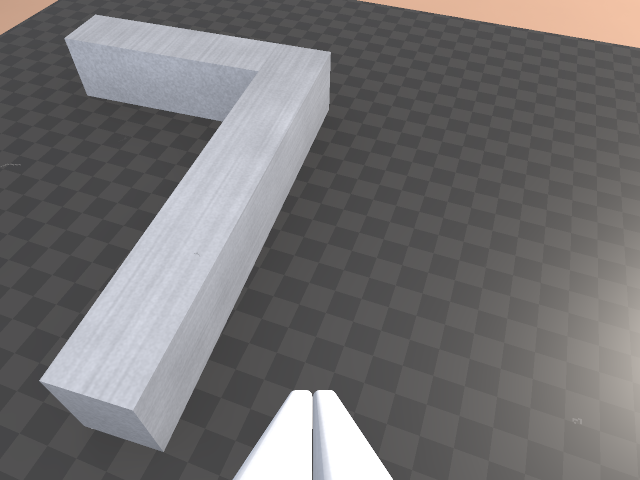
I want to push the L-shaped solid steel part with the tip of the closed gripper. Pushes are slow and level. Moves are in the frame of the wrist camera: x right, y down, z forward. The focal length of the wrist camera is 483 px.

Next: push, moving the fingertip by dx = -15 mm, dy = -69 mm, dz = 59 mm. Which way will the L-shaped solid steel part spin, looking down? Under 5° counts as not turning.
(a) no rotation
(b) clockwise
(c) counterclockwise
a
